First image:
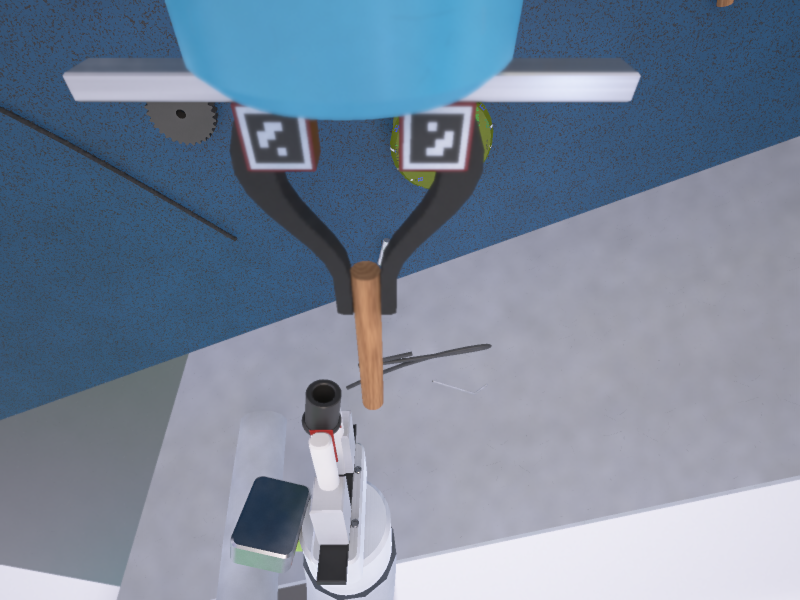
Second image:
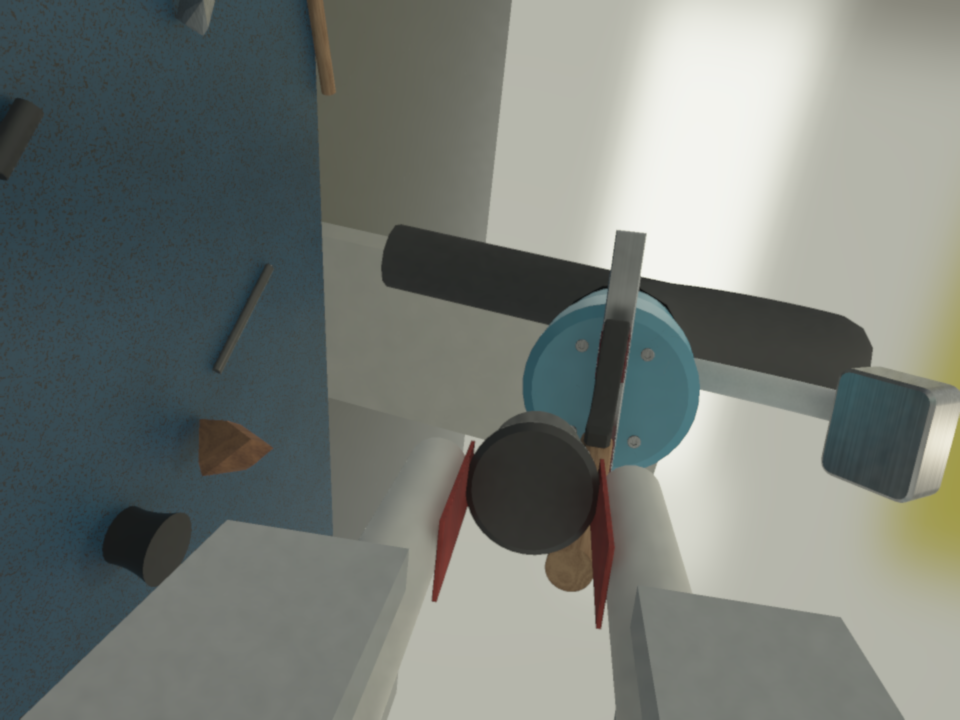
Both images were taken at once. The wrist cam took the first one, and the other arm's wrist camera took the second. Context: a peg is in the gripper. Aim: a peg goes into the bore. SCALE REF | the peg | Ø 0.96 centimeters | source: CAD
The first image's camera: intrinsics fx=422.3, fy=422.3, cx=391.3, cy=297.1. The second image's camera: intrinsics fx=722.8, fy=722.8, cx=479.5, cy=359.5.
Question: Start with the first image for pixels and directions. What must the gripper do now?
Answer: Tilt the peg's rear end 8 deg right and 6 deg away from the camera, pivoting on its leading end. Move the peg 23.2 mm left and 8.4 mm away from the camera. Then slide it straight in.
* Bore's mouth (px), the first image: (323, 392)
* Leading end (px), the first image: (373, 400)
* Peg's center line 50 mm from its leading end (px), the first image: (368, 328)
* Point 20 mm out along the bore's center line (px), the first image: (325, 365)
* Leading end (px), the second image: (569, 569)
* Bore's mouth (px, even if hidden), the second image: (536, 457)
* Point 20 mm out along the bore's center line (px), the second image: (538, 438)
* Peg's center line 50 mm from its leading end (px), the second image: (588, 477)
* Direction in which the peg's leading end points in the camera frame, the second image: [-0.22, 0.20, -0.95]
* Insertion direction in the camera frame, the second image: [-0.10, 0.07, -0.99]
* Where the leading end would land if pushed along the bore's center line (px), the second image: (570, 587)
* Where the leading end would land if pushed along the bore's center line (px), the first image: (370, 412)
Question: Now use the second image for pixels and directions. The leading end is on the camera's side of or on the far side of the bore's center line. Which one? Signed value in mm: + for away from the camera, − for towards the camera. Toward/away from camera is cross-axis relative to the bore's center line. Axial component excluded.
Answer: 23.8
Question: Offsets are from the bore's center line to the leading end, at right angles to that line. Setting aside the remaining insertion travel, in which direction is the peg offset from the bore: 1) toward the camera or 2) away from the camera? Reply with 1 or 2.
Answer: 2
